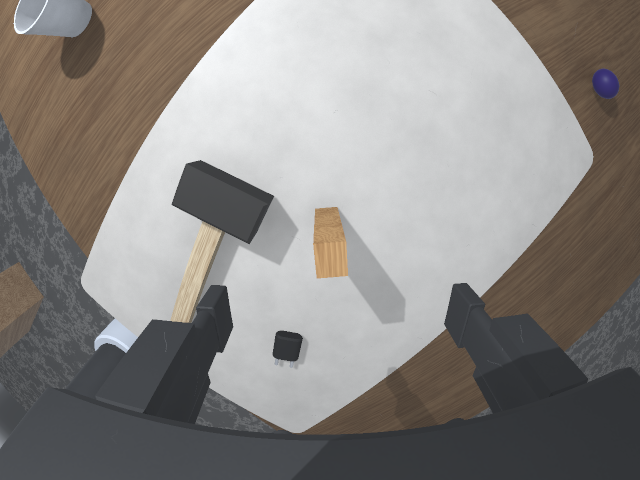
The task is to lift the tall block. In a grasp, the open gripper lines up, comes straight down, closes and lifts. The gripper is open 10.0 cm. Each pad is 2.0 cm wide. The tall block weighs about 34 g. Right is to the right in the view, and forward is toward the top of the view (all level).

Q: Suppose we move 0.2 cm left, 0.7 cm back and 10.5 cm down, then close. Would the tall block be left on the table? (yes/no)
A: no

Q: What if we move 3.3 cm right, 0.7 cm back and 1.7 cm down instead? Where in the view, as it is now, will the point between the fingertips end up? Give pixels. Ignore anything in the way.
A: (403, 300)

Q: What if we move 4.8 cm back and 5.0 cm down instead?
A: (334, 328)

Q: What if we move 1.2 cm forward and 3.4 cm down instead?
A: (338, 255)

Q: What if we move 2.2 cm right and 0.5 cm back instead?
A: (390, 317)
